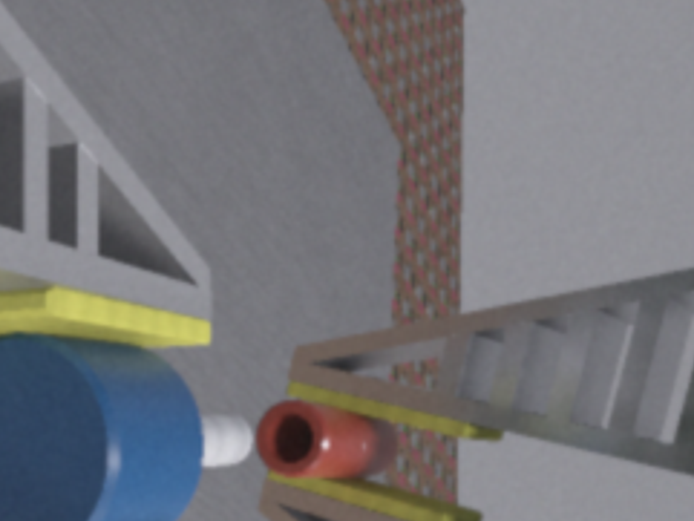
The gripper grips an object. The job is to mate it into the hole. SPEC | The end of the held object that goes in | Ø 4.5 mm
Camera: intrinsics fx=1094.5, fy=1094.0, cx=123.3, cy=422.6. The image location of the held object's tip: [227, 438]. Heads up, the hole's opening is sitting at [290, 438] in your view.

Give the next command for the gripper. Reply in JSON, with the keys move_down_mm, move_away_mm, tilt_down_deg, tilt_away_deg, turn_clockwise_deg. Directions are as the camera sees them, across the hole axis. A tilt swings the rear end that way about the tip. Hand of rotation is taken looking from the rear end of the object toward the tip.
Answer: {"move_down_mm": -0.4, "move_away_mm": -1.1, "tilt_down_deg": -3, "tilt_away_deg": 0, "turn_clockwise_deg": 0}
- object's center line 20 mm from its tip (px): [112, 444]
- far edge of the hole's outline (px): [266, 436]
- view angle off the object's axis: 24 degrees
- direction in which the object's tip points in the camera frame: [0.50, -0.01, 0.87]
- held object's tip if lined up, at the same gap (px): [239, 434]
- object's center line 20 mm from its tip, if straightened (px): [112, 430]
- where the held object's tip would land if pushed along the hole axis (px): [279, 442]
